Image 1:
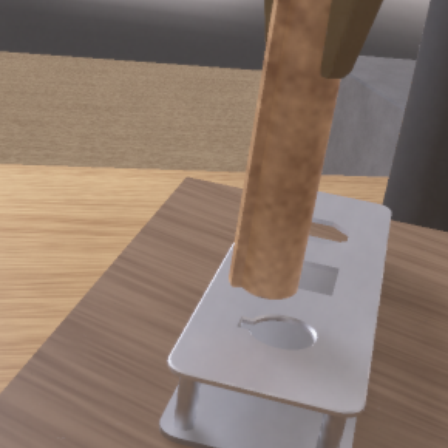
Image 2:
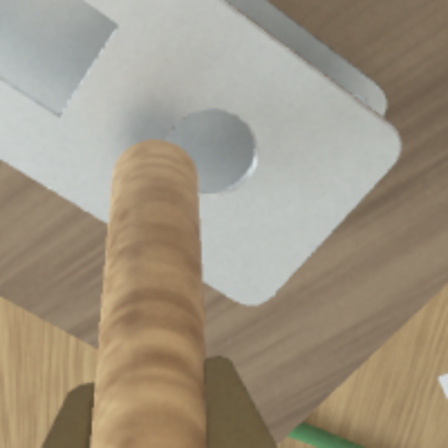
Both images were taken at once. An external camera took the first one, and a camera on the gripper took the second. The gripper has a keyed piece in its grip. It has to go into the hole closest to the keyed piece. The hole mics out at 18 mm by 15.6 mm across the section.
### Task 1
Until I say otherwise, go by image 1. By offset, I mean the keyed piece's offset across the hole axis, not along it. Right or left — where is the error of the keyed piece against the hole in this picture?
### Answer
Left

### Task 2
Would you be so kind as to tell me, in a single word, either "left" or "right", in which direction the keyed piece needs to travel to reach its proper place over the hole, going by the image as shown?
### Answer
right

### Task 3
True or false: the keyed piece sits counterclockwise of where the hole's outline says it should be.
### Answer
True.

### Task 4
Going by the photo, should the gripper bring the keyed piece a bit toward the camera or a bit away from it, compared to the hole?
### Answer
A bit toward the camera, 7.9 mm.
